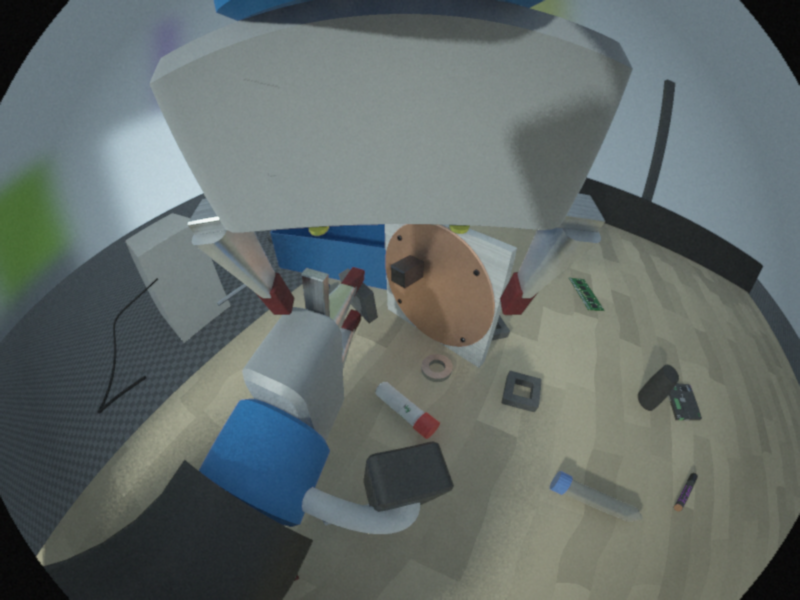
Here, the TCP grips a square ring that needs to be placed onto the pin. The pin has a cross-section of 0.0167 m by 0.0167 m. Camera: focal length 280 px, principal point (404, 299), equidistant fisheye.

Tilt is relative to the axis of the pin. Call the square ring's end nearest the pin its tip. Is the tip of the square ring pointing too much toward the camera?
Yes

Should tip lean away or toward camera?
away

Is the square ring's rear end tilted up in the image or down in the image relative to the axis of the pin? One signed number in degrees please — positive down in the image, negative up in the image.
4

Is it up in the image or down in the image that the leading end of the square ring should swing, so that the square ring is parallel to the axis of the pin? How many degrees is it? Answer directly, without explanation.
4 deg down

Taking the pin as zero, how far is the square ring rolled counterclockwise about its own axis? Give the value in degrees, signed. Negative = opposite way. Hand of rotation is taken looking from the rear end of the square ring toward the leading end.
-8

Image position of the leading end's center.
(363, 293)

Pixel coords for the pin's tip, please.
(396, 277)

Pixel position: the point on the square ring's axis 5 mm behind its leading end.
(358, 296)

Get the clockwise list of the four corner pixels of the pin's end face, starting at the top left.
(390, 267), (402, 273), (402, 287), (391, 280)

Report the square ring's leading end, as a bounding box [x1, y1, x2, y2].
[347, 267, 378, 318]

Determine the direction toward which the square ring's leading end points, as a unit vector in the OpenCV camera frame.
[0.75, -0.54, 0.39]

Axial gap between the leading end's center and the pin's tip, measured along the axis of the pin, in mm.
34 mm

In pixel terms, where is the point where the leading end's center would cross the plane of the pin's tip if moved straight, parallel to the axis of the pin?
(393, 275)

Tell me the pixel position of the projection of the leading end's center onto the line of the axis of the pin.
(366, 295)
